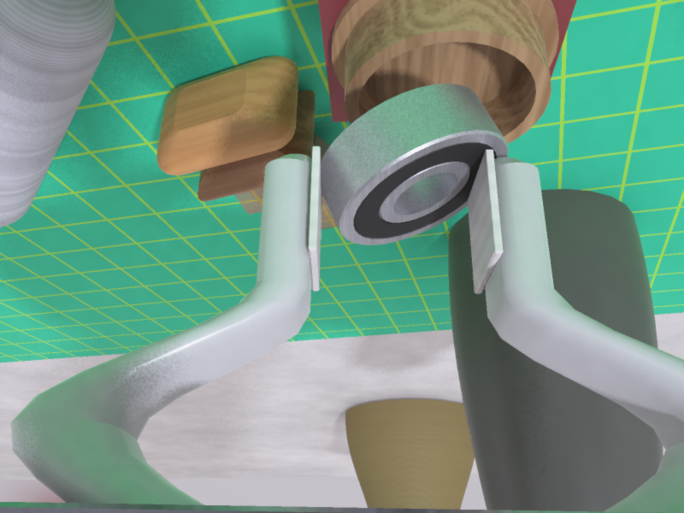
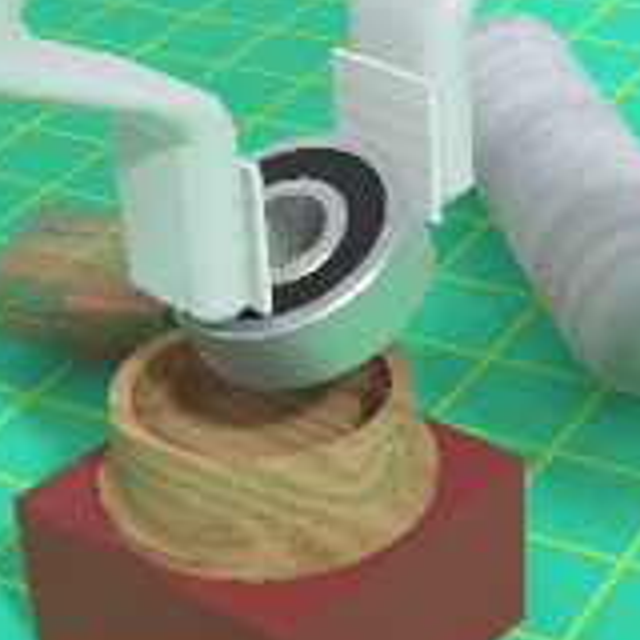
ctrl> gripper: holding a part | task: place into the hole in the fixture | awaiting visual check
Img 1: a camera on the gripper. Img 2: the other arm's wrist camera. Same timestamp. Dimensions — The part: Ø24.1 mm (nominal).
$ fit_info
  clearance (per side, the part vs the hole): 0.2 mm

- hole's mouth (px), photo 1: (445, 104)
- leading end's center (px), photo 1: (400, 148)
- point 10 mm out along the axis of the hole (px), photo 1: (449, 165)
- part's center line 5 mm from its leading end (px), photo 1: (416, 178)
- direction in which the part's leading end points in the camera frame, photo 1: [-0.40, -0.83, 0.38]
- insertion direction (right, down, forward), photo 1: [0.02, -0.90, 0.43]
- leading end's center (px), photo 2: (310, 285)
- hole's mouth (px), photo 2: (260, 385)
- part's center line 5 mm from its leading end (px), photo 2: (290, 250)
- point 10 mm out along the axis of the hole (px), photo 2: (252, 291)
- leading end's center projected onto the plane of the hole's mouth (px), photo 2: (315, 358)
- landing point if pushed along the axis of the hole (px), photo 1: (398, 101)

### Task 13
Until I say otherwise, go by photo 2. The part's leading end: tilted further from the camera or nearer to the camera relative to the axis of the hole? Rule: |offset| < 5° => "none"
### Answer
further

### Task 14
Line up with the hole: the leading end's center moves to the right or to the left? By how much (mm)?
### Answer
5.3 mm left

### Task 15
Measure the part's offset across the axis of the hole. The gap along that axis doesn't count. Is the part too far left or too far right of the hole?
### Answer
right

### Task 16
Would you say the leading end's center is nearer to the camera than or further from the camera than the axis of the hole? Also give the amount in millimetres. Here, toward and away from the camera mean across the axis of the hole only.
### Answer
3.9 mm further

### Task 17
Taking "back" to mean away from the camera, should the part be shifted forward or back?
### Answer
forward

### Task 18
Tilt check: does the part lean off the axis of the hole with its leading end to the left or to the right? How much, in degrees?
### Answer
18° right

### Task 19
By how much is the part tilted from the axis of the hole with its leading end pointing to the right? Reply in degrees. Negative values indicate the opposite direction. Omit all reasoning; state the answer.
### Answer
18

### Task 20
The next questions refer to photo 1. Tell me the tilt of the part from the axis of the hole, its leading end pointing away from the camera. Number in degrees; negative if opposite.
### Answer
-4
